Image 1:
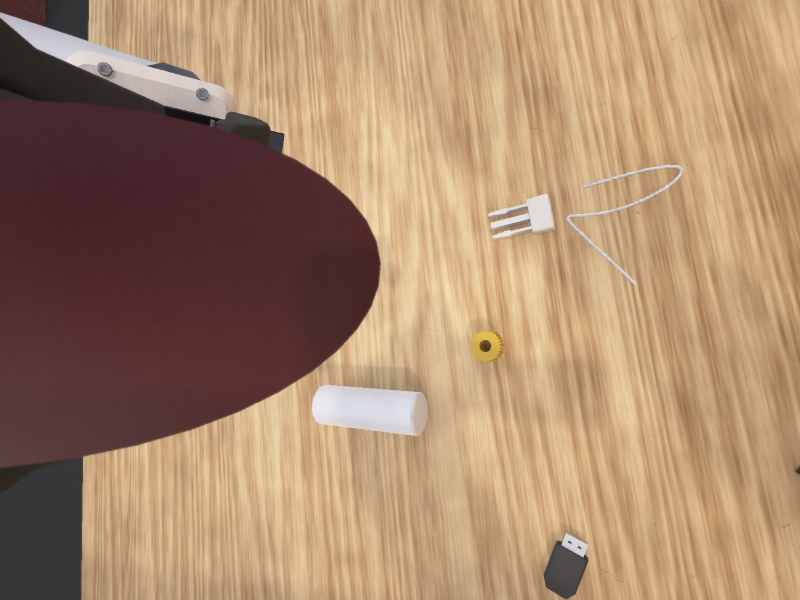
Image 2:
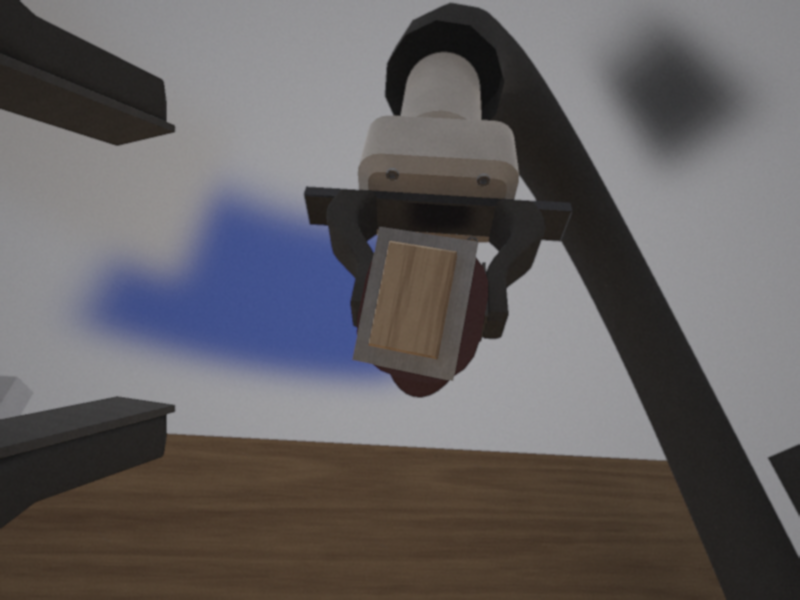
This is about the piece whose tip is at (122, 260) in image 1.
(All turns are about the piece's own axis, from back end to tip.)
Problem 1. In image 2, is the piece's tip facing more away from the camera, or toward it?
toward

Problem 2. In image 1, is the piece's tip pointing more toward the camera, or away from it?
away

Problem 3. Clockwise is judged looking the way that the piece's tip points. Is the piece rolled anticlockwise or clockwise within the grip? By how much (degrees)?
anticlockwise, 7°

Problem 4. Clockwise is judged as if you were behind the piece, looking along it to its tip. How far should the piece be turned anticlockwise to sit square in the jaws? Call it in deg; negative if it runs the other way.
-7
